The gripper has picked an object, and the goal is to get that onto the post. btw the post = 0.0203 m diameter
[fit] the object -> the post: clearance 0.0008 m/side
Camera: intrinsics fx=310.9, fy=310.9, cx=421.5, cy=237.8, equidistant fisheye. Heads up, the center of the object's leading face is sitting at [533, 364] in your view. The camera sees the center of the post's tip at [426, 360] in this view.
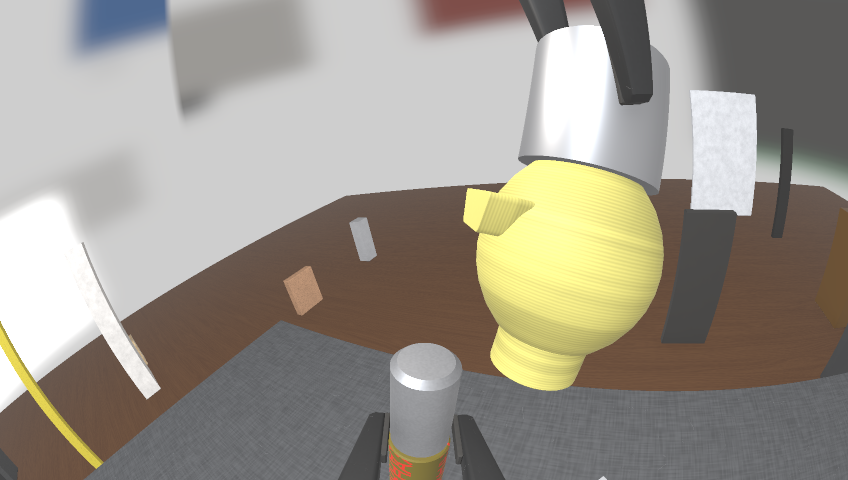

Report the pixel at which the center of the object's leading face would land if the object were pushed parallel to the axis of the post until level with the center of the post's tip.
[530, 371]

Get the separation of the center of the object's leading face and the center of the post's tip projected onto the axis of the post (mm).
3

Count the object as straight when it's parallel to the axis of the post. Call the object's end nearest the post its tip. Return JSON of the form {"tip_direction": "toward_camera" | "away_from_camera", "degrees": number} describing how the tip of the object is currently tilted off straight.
{"tip_direction": "toward_camera", "degrees": 10}

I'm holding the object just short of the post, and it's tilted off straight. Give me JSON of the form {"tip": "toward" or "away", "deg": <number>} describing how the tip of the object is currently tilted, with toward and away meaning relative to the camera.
{"tip": "toward", "deg": 10}

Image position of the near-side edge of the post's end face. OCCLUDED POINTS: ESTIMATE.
[418, 379]

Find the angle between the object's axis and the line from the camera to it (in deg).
63

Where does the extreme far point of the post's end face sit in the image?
[434, 343]

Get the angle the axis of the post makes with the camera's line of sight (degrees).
50

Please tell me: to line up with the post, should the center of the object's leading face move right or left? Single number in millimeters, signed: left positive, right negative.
29

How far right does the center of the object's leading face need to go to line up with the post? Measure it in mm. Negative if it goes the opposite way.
-29

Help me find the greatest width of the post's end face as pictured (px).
59

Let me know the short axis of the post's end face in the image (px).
37

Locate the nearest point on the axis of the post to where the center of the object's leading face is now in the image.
[427, 353]

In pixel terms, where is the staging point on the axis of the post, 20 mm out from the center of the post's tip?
[431, 298]

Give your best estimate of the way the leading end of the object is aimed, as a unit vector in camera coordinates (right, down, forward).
[-0.20, 0.96, 0.18]

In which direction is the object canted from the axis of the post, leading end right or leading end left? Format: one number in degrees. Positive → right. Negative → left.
-6
